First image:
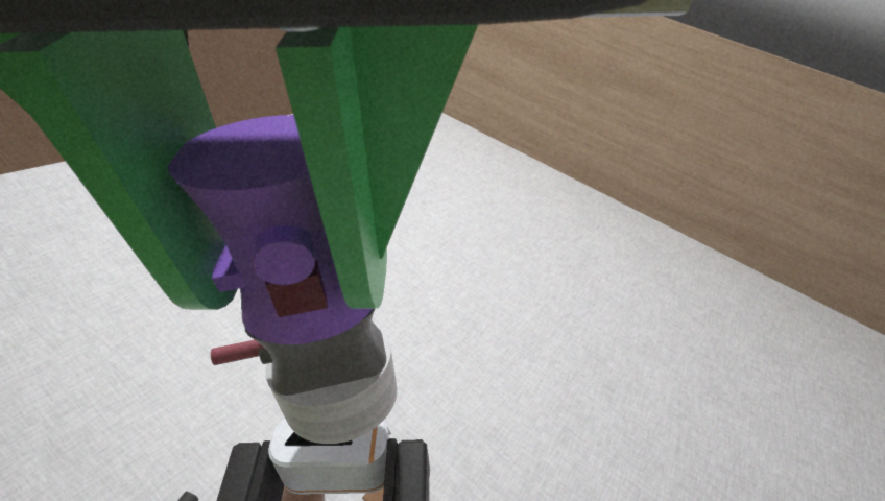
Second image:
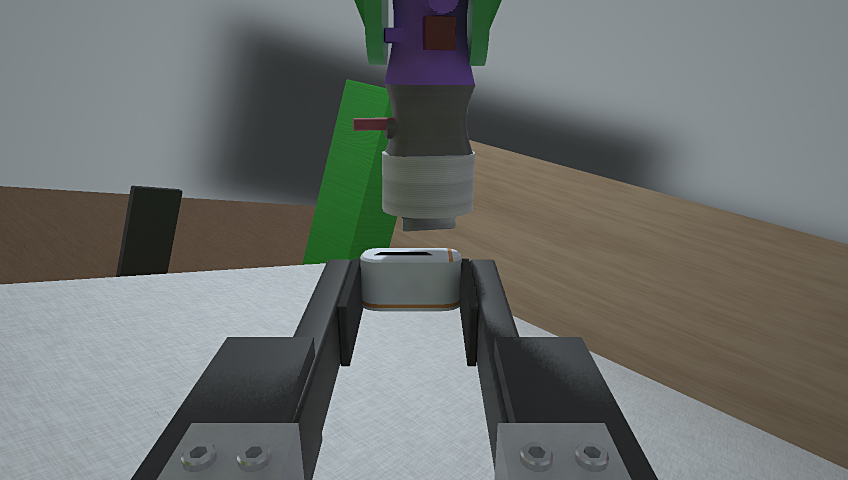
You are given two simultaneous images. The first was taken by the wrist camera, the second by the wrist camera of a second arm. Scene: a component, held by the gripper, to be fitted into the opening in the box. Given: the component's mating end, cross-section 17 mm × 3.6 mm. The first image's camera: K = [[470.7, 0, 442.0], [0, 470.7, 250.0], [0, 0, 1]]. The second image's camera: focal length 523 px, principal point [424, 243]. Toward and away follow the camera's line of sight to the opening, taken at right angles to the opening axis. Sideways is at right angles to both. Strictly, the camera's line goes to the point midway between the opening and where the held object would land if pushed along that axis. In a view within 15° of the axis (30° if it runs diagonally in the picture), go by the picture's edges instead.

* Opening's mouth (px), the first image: [319, 437]
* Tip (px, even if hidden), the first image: [345, 409]
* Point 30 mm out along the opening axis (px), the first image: [293, 366]
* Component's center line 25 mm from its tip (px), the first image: [328, 353]
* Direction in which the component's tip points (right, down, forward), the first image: [0.02, 0.73, 0.68]
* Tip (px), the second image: [427, 228]
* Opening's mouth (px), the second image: [403, 253]
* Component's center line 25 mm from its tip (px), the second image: [428, 147]
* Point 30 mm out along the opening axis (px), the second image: [402, 155]
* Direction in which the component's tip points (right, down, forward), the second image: [-0.01, 0.95, 0.31]
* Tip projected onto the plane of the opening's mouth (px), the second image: [427, 250]
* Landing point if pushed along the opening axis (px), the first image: [350, 424]
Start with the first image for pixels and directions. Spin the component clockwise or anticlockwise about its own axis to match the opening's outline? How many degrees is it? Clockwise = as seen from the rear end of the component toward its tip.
14 degrees clockwise
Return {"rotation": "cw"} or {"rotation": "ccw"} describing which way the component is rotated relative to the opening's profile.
{"rotation": "ccw"}
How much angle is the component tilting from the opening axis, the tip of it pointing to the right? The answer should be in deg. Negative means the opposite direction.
1
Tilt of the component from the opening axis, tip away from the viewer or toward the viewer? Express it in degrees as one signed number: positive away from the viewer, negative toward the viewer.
4
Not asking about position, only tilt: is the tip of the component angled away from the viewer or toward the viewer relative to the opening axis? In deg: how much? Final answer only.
4 degrees away
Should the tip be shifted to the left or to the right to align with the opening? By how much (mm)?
8.3 mm left
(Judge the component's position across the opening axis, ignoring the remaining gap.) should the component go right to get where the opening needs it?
no
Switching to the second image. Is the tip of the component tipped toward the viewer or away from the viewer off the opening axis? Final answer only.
Away
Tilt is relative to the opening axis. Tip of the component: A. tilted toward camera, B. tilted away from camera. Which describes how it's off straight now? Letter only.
B
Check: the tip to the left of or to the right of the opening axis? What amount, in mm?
7.6 mm right
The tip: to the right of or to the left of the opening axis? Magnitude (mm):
7.6 mm right
